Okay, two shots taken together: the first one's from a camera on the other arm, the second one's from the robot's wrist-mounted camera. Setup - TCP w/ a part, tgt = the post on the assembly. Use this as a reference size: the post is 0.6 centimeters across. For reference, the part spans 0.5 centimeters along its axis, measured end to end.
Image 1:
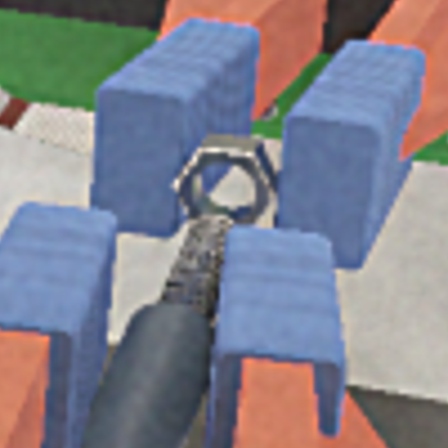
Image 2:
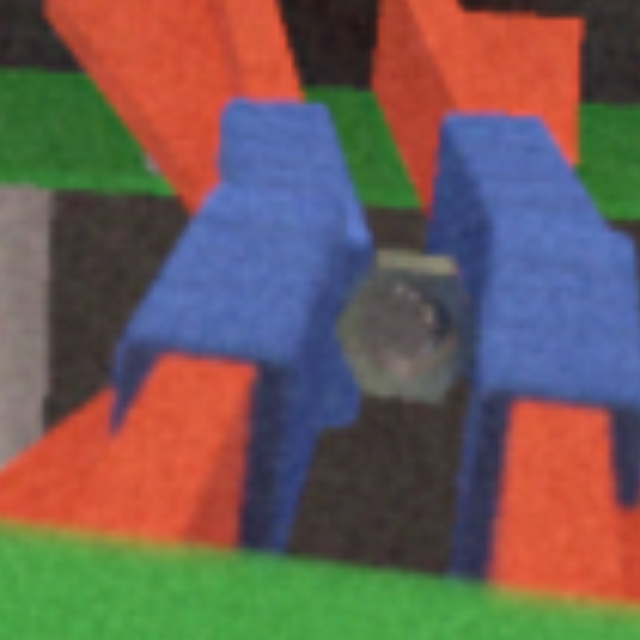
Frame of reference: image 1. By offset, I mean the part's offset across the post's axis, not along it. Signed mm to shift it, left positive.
-1 mm
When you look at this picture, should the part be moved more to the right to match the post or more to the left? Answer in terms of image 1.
right
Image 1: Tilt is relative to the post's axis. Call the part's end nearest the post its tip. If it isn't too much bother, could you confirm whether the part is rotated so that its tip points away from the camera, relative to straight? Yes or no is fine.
No
